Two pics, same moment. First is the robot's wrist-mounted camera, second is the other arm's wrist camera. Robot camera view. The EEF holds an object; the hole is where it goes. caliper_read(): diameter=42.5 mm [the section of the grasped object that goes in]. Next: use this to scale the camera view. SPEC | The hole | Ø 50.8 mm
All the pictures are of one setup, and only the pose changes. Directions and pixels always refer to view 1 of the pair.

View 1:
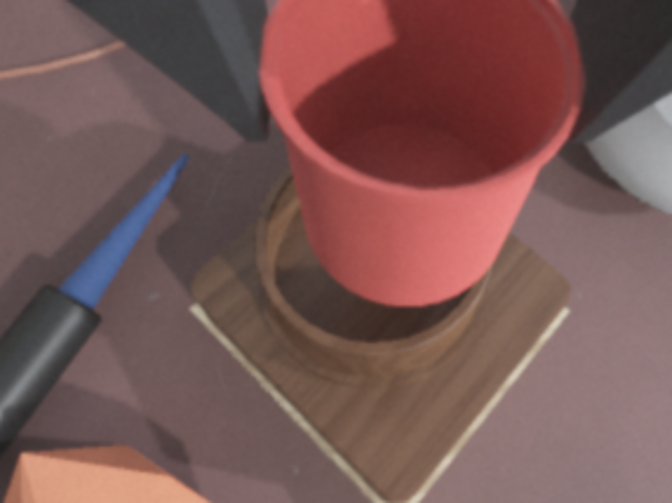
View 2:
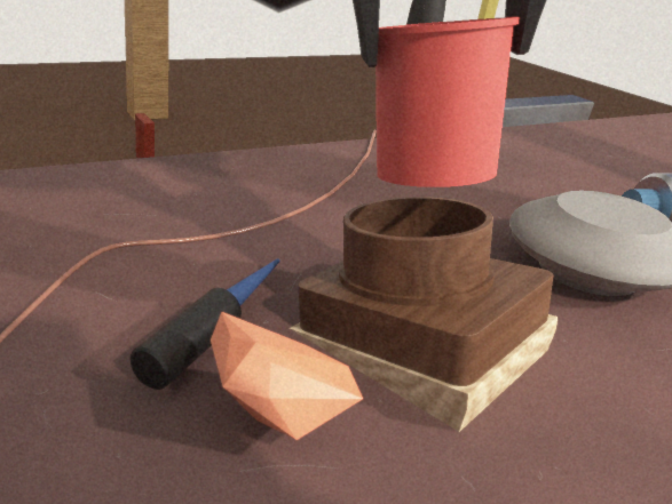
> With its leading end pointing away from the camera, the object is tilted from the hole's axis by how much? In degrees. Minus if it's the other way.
-1

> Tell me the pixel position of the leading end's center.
[406, 207]

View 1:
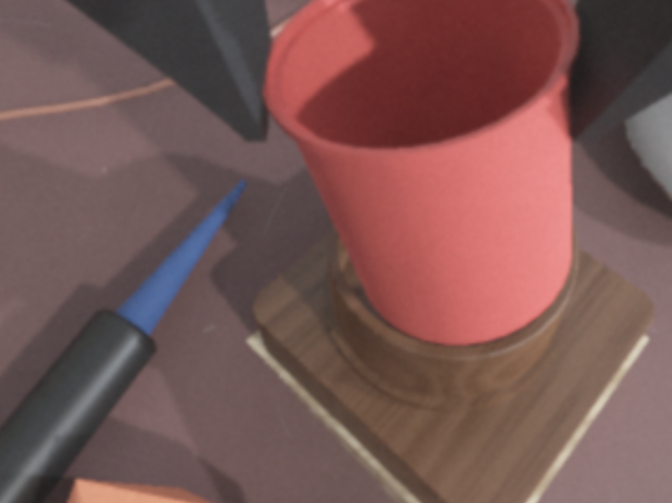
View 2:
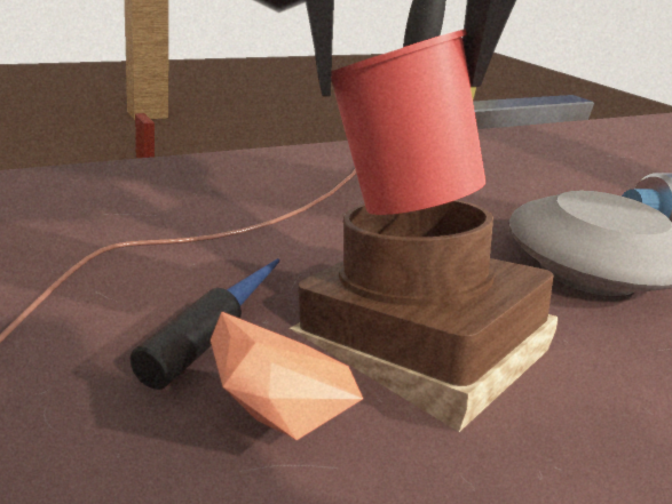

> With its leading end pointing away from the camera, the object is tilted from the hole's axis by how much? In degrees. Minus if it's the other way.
-4

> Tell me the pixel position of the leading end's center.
[463, 247]
